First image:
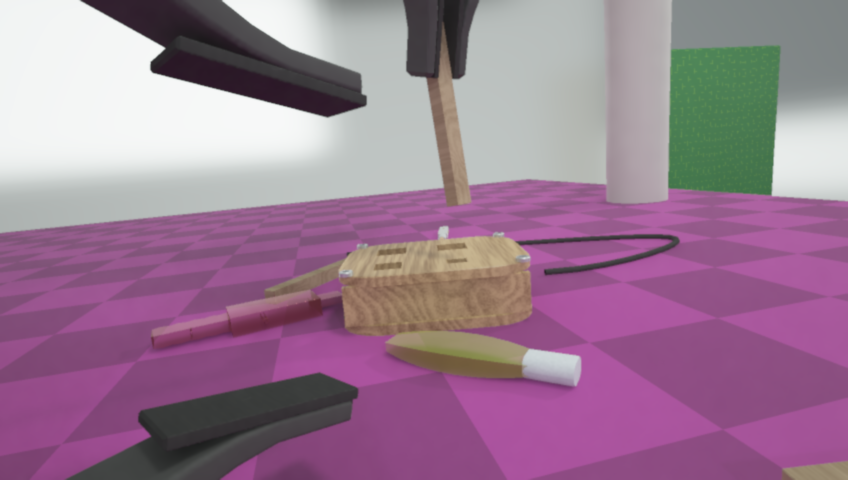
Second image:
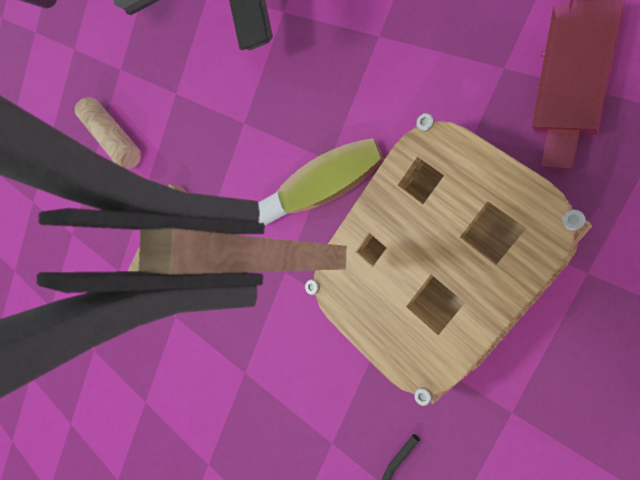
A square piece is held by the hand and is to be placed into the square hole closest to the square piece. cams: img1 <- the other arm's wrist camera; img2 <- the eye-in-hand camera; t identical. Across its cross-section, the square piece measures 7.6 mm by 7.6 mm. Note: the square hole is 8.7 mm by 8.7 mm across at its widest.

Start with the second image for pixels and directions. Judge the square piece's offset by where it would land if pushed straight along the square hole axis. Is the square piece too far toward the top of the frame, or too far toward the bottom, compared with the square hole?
Too far toward the bottom
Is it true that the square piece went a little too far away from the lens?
Yes
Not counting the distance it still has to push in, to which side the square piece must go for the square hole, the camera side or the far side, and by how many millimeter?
To the camera side, 0.8 mm.
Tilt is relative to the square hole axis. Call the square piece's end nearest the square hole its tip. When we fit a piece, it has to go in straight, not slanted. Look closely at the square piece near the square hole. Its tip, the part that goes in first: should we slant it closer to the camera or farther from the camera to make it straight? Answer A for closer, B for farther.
A
